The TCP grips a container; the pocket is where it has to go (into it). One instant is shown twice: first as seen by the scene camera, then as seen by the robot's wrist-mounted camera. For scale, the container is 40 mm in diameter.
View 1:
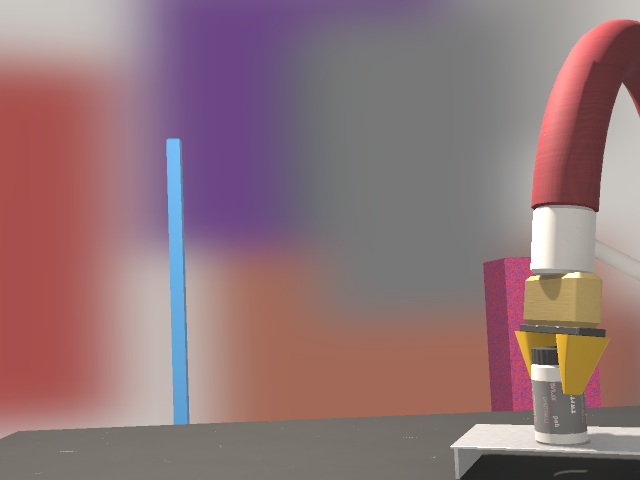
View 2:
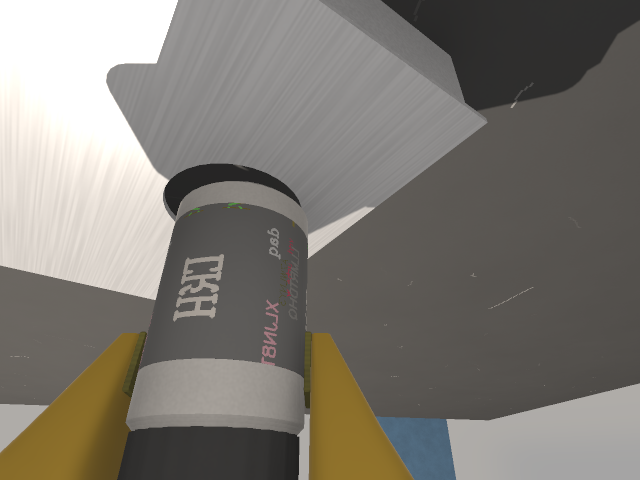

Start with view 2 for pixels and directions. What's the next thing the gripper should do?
Move the container 3.7 mm left and 3.0 mm to the near side. Then push it straight in.
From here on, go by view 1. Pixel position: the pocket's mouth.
(564, 440)
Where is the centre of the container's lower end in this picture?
(561, 441)
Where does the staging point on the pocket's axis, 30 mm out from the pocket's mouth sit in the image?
(561, 402)
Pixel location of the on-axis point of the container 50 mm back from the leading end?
(557, 378)
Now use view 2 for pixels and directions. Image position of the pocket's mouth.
(234, 211)
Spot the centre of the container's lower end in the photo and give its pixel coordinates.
(245, 218)
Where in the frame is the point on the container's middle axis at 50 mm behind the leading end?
(224, 382)
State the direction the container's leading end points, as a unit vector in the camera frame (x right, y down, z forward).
[0.00, -0.84, 0.54]
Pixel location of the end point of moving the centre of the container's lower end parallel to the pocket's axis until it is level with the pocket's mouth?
(245, 218)
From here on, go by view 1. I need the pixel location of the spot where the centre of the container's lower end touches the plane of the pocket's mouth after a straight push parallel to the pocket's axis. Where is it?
(561, 441)
